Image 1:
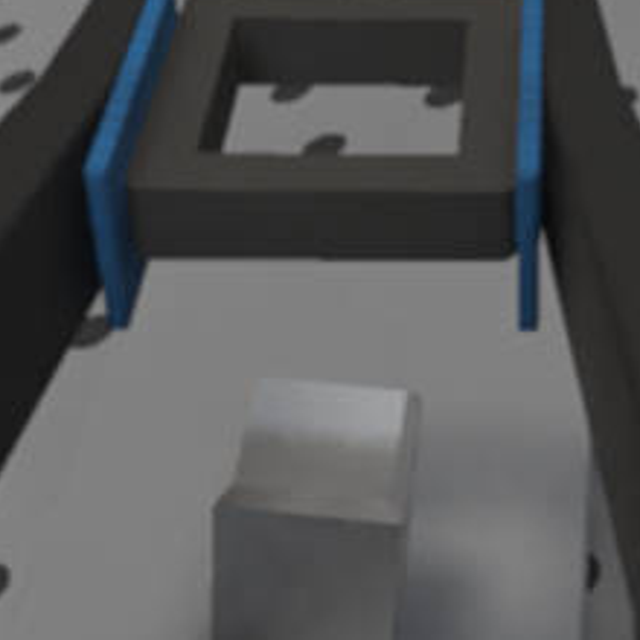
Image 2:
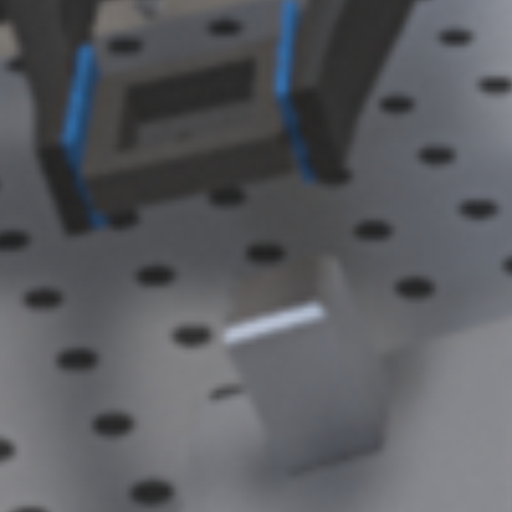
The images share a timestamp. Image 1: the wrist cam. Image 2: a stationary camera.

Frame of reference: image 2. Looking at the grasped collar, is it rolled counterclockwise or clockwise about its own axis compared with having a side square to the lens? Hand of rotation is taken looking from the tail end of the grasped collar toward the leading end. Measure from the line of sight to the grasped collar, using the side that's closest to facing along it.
clockwise

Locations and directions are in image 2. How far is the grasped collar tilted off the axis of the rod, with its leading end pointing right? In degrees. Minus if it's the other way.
-5

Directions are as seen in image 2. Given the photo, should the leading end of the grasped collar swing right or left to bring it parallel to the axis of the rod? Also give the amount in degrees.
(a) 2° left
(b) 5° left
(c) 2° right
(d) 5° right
d

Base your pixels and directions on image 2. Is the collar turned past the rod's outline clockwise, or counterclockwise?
counterclockwise

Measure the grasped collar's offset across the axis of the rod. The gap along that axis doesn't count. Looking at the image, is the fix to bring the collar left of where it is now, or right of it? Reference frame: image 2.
The fix is to bring it right.

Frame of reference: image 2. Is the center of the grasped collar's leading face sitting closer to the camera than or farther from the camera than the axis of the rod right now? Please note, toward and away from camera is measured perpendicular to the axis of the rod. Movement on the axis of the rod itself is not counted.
closer

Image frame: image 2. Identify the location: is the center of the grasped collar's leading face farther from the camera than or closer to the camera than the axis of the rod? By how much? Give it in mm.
3.2 mm closer

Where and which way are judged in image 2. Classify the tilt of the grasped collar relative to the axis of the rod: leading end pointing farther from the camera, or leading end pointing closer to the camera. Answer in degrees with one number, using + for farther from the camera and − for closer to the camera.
2

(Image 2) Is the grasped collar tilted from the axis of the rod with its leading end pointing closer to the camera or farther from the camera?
farther
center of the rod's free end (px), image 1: (322, 435)
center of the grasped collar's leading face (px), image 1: (343, 152)
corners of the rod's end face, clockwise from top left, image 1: (259, 375), (407, 391), (389, 500), (231, 483)
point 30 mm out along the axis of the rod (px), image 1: (337, 161)
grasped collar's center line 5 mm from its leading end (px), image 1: (340, 101)
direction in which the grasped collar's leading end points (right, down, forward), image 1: [-0.02, 0.85, 0.52]
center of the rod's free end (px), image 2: (276, 291)
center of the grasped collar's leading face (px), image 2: (200, 144)
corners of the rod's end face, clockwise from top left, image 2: (238, 279), (322, 255), (315, 304), (229, 328)
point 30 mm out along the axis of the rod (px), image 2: (199, 123)
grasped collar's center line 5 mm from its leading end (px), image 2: (190, 115)
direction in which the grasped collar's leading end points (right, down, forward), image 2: [0.25, 0.81, 0.53]
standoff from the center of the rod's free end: 28.5 mm
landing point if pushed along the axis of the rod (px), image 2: (273, 304)
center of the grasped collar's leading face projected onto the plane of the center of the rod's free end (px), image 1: (329, 408)

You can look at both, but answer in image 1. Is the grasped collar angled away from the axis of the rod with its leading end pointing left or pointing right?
right

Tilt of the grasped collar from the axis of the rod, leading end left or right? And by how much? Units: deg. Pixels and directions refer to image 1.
5° right
